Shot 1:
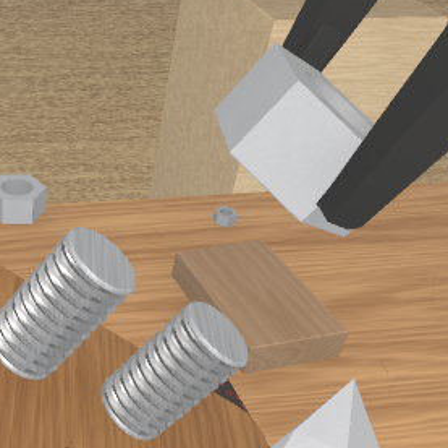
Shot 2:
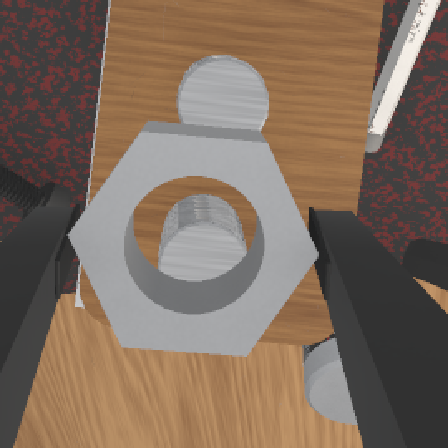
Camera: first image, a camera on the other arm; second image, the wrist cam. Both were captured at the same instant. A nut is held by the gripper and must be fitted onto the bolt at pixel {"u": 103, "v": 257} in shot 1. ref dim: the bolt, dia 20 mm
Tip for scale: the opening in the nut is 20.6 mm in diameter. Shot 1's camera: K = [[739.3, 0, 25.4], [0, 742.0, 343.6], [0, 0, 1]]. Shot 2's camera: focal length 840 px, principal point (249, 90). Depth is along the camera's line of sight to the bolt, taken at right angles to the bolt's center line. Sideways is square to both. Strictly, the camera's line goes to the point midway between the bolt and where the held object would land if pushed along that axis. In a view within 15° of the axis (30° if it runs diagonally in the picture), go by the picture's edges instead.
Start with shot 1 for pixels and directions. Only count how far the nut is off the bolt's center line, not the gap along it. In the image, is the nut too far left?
No
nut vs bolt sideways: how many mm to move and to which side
13.8 mm, left
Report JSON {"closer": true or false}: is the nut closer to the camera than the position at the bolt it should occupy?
{"closer": false}
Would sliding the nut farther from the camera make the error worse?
Yes
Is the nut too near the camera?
No
